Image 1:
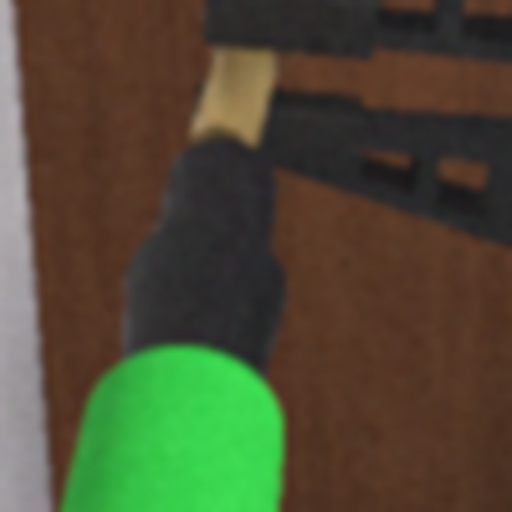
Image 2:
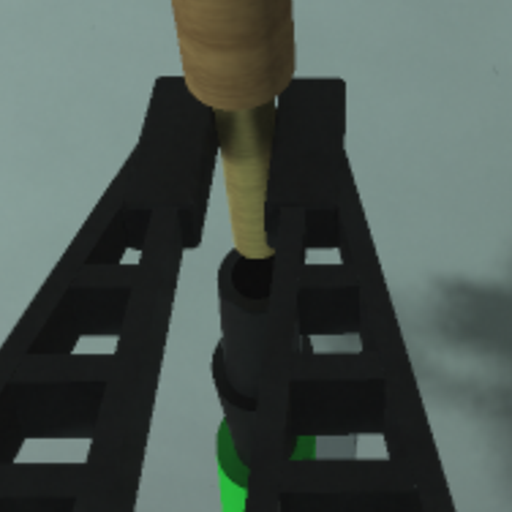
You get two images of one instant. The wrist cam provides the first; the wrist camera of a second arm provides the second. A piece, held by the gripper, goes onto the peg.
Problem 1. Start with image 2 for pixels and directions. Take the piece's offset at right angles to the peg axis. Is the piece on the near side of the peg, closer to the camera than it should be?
Yes
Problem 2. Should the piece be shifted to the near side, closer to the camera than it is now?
No
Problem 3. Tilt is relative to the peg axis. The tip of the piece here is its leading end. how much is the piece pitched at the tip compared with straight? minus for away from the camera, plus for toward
-3°
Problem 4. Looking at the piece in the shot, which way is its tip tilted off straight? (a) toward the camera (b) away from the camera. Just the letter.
b
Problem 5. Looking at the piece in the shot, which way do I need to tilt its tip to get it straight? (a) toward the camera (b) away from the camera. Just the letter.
a
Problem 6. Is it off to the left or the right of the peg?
left
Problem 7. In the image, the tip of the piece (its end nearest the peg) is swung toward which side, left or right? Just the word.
right
